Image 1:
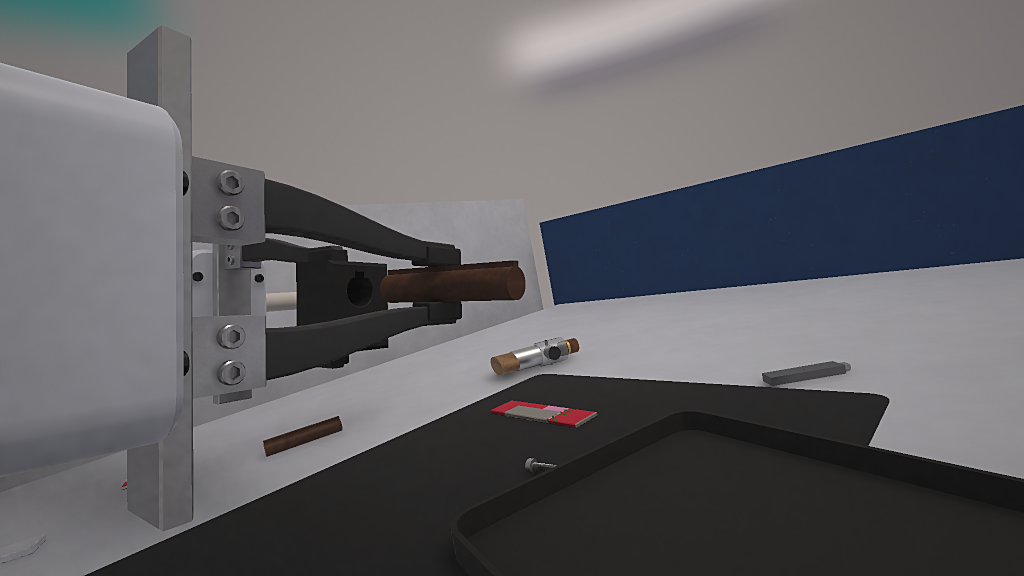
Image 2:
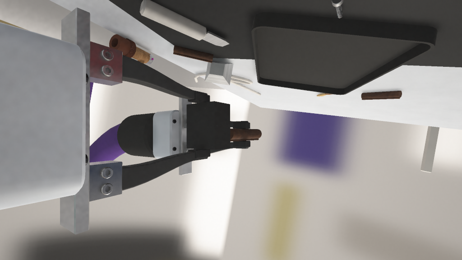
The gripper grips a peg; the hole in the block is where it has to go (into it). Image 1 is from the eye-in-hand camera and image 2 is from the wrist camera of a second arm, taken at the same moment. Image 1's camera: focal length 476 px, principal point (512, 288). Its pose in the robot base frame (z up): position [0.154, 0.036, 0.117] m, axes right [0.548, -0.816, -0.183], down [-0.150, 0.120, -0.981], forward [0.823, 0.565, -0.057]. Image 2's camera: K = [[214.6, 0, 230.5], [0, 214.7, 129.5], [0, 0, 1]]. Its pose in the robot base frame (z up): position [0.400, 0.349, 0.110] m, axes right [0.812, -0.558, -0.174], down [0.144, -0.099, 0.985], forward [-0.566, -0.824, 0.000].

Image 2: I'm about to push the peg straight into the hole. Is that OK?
Yes. It's lined up and straight, so guide it straight in.
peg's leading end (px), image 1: (391, 288)
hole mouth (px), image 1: (360, 291)
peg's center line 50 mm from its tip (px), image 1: (494, 284)
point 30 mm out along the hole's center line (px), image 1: (412, 289)
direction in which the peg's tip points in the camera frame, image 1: [-0.83, 0.03, 0.56]
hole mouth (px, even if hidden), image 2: (216, 133)
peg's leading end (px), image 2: (228, 134)
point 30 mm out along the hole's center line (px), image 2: (235, 133)
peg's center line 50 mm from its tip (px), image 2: (253, 133)
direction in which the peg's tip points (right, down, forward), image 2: [-0.57, -0.01, -0.82]
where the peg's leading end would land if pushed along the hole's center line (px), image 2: (216, 134)
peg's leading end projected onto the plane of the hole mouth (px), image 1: (360, 290)
